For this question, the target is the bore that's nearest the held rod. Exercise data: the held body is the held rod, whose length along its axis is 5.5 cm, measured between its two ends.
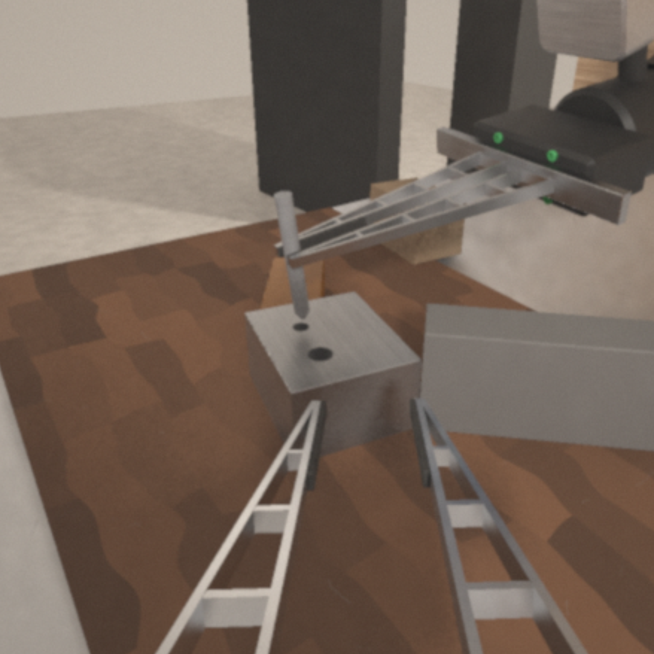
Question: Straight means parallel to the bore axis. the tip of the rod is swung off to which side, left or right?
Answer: right

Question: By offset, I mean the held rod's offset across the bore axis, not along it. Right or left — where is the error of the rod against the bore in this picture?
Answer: Right

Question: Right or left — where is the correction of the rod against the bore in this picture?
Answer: Left

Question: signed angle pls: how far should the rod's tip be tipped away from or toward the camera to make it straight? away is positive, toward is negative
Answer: -6.0°

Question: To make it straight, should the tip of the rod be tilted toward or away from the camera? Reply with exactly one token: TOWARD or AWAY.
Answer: TOWARD

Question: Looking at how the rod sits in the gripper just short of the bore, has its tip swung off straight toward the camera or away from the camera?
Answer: Its tip has swung 6.0° away from the camera.
